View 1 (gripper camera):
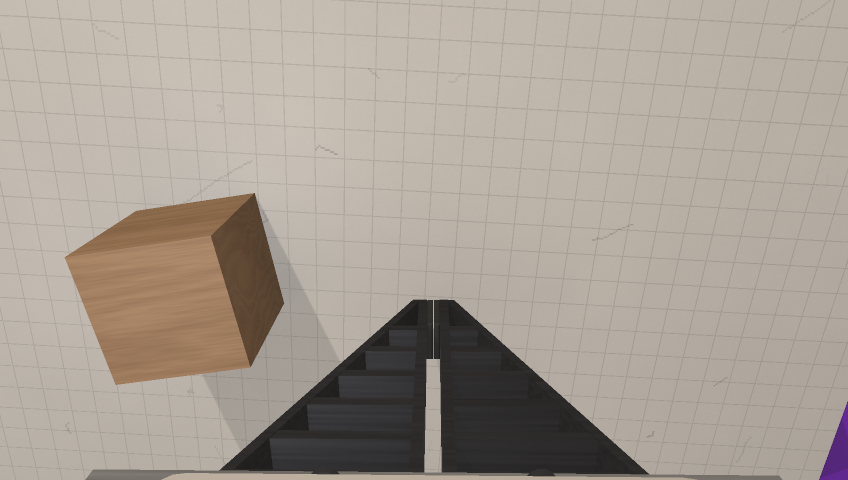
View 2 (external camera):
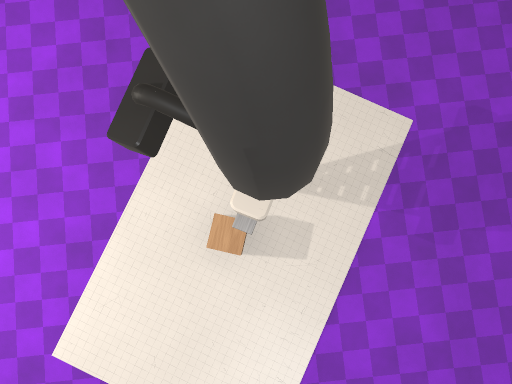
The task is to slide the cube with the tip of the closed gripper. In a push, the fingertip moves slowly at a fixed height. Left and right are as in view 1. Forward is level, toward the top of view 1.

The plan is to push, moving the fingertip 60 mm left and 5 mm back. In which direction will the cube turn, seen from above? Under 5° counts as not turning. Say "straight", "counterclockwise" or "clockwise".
clockwise
